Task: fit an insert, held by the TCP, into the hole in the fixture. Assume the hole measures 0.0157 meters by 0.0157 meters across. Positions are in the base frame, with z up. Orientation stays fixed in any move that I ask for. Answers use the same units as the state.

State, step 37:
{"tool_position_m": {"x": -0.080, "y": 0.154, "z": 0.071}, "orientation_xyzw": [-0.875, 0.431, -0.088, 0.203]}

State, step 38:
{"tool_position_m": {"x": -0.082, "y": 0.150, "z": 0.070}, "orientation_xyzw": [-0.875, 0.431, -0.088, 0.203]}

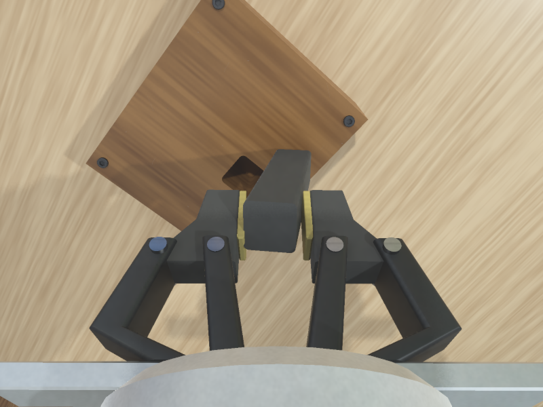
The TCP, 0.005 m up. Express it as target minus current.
{"x": 0.000, "y": 0.000, "z": 0.005}

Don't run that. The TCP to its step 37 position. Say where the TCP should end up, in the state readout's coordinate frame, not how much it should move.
{"x": -0.080, "y": 0.154, "z": 0.071}
